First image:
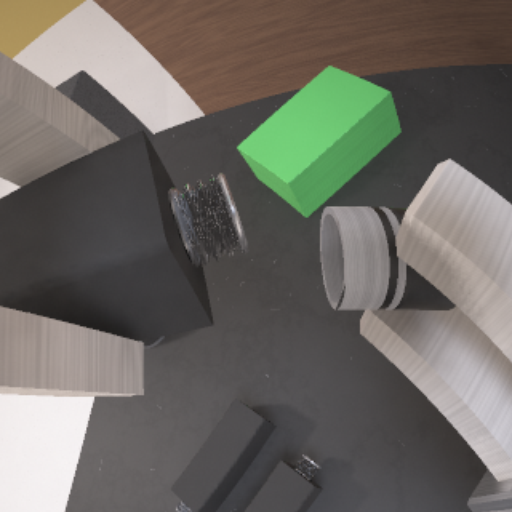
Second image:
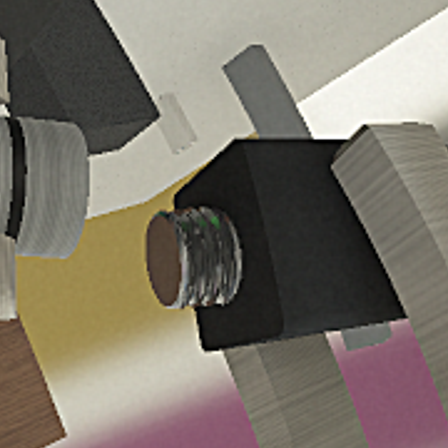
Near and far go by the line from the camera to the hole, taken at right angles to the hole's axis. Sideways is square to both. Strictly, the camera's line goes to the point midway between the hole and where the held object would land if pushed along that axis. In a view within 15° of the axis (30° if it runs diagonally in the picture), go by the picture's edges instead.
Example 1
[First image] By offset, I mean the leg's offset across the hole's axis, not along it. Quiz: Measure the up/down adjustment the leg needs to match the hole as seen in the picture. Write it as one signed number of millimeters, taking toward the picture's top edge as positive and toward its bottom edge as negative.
-9.2 mm
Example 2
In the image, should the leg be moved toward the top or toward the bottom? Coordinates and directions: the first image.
Bottom
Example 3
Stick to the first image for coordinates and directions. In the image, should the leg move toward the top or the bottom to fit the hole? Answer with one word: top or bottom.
bottom
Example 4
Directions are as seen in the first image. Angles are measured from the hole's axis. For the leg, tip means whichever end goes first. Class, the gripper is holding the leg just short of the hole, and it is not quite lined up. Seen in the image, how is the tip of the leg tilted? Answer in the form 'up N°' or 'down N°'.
up 11°
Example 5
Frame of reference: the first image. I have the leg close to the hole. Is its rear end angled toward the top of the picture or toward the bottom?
Bottom
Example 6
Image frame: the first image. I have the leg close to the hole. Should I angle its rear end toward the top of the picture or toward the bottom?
Top
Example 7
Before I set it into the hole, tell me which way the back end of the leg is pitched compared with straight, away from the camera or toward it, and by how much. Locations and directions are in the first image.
Away from the camera by 3°
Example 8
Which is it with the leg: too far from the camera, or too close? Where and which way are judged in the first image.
Too close to the camera, 2.5 mm.
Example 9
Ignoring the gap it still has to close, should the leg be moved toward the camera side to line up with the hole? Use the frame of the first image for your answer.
No
